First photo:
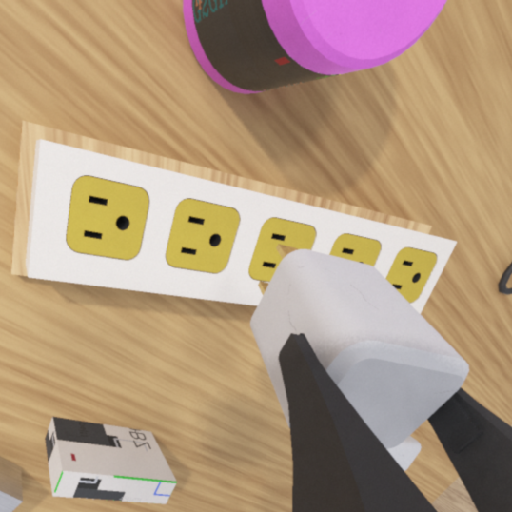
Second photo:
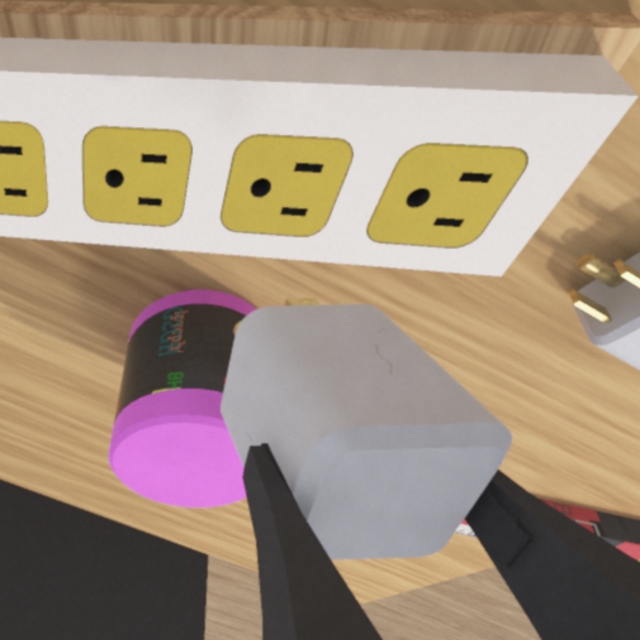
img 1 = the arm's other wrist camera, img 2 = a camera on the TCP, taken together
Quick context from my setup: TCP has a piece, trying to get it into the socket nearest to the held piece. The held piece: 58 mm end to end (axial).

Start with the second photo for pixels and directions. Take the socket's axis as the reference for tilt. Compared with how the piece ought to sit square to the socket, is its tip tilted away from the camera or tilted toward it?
Away from the camera
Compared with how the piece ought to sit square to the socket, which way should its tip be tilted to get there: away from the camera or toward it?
Toward it
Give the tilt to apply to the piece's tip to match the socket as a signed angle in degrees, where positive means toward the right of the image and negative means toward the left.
+16°
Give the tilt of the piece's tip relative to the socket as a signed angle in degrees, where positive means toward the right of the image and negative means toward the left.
-16°
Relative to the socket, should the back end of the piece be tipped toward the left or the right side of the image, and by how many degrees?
Toward the left side, 16 degrees
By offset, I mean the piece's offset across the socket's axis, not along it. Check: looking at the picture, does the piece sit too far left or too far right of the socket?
Too far left
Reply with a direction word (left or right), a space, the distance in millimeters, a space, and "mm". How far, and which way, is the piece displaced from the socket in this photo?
left 4 mm
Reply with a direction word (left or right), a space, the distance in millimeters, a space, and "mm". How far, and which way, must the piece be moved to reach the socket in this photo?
right 4 mm
